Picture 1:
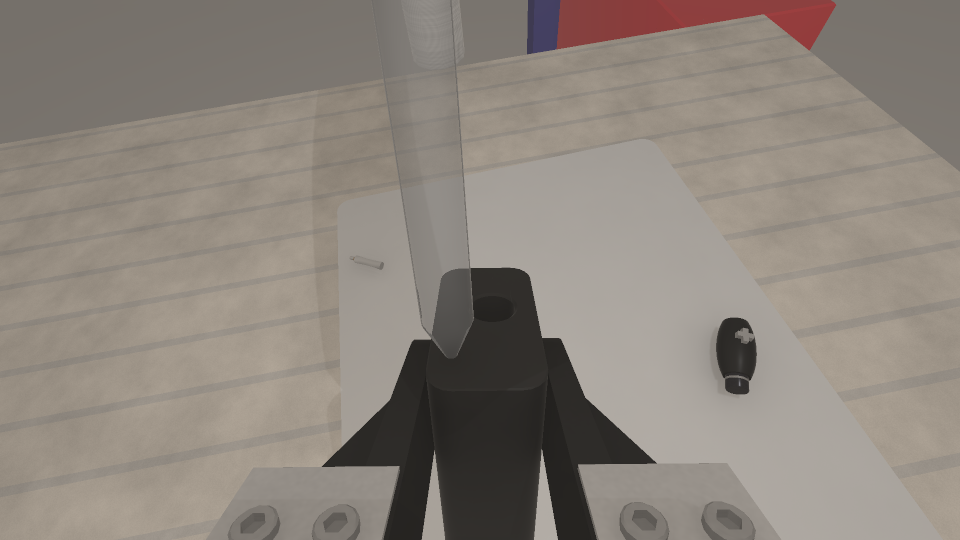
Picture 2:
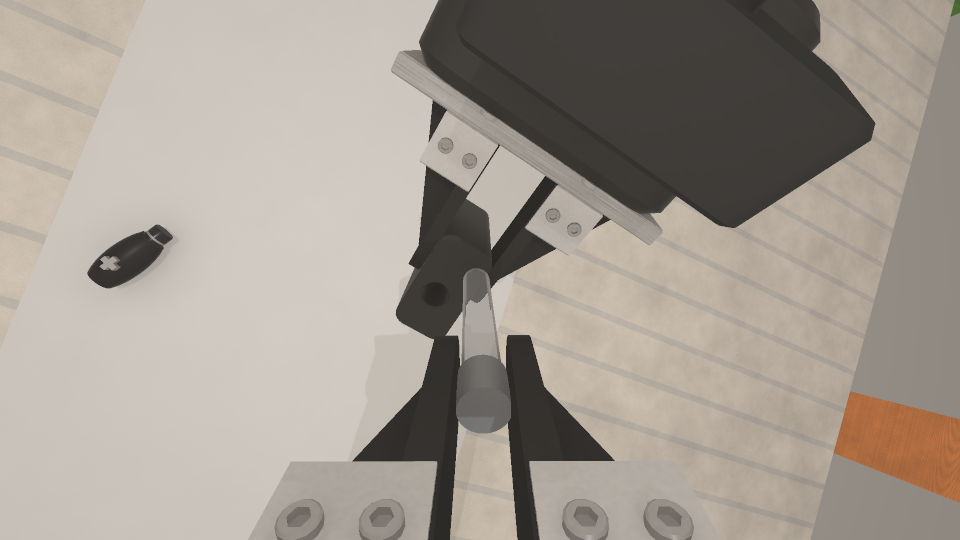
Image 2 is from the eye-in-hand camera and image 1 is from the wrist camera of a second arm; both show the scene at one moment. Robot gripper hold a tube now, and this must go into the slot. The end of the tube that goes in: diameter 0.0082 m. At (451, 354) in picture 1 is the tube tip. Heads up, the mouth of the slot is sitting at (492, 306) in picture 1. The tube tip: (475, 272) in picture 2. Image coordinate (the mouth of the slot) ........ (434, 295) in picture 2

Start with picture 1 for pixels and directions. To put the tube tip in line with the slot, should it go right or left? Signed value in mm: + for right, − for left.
8
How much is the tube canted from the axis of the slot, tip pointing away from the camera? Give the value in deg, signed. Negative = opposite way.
1
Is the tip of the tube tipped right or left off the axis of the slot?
right
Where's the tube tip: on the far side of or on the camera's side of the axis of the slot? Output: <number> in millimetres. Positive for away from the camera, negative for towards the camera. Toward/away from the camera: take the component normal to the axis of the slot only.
-14
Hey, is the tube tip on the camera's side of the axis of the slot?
yes
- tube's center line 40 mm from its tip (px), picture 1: (421, 89)
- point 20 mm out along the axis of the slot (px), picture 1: (491, 210)
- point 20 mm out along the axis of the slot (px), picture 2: (427, 323)
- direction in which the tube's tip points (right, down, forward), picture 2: [-0.03, -0.35, 0.94]
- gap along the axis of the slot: 1 mm
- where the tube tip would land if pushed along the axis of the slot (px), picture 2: (475, 271)
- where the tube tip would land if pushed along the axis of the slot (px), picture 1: (451, 358)
